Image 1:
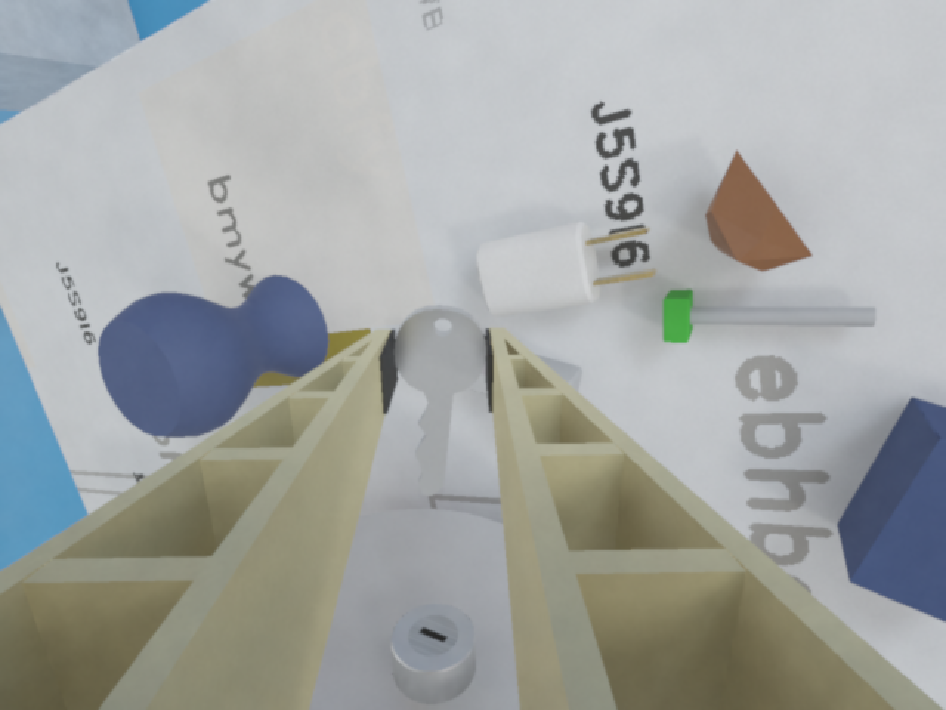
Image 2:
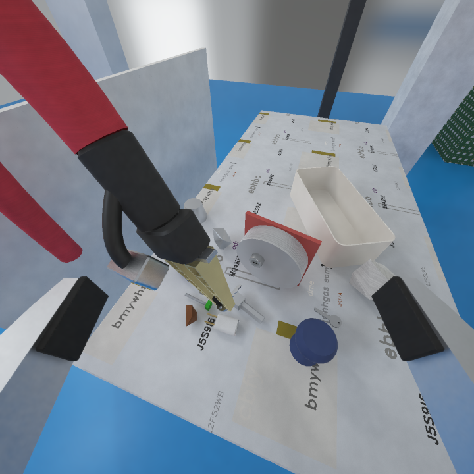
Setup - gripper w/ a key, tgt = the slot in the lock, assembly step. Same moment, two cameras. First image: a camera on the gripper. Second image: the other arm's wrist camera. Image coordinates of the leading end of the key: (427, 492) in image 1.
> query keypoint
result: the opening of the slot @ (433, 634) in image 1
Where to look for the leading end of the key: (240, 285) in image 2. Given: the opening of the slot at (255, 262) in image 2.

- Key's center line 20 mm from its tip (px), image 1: (433, 421)
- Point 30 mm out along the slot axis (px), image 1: (429, 543)
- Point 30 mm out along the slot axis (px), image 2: (245, 277)
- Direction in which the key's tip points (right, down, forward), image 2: [0.62, -0.60, 0.51]
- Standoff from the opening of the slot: 45.0 mm
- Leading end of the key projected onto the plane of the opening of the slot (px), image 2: (255, 262)
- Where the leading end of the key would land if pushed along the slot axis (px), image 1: (433, 634)
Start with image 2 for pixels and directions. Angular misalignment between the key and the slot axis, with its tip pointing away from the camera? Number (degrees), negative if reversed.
-2
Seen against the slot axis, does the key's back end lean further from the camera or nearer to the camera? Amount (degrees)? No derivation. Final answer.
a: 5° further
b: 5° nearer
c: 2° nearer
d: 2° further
d
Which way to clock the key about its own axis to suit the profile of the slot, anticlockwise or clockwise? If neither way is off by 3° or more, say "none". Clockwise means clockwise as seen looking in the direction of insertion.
Clockwise
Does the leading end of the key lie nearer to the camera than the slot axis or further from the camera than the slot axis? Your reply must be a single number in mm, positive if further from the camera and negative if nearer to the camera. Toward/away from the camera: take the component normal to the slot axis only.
0.0
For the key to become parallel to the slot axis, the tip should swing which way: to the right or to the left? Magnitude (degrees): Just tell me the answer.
7° left
